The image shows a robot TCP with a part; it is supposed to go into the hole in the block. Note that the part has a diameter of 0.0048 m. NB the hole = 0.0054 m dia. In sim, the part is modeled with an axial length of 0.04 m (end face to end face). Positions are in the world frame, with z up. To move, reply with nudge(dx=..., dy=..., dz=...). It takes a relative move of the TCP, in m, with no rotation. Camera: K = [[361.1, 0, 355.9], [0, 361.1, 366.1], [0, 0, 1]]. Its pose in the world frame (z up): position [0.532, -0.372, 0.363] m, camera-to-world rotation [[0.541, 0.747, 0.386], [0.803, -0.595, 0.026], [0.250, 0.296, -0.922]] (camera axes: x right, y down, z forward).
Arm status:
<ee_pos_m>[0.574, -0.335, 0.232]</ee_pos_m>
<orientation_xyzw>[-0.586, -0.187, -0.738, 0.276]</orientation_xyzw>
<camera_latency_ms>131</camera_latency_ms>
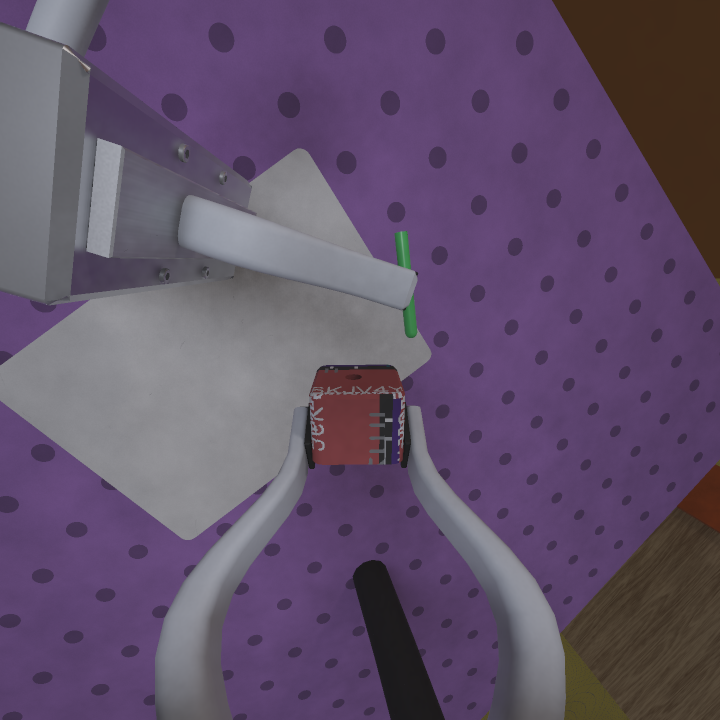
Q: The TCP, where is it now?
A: [0.574, -0.335, 0.232]
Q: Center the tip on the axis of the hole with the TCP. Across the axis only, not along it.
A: nudge(dx=-0.016, dy=-0.025, dz=0.024)
